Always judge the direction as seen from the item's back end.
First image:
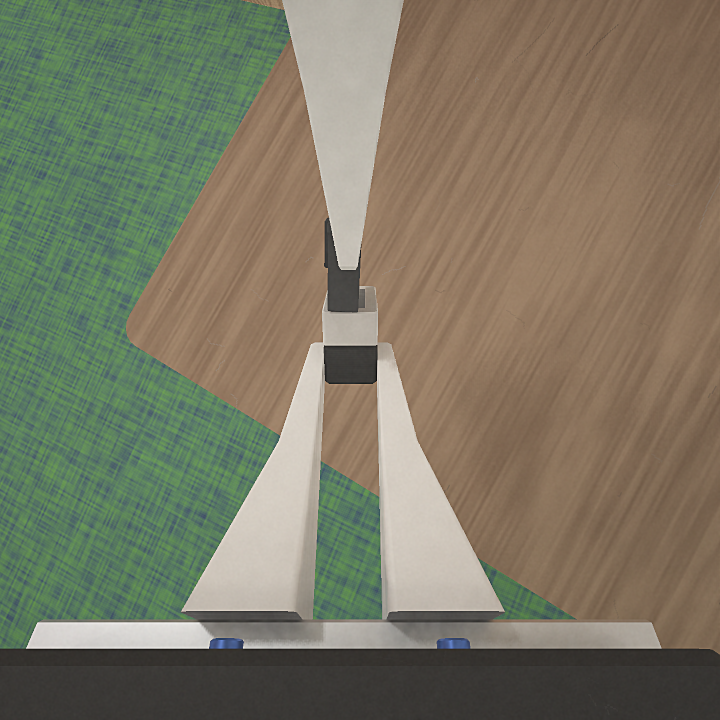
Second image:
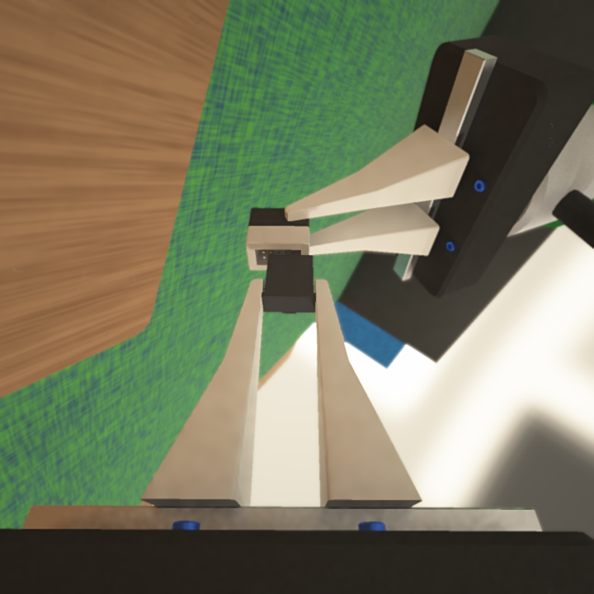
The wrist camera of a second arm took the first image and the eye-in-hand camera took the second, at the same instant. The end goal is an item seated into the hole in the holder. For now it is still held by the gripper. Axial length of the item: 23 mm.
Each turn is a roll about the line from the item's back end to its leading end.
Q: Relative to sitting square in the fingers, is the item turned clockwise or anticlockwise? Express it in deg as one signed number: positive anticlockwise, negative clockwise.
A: 0
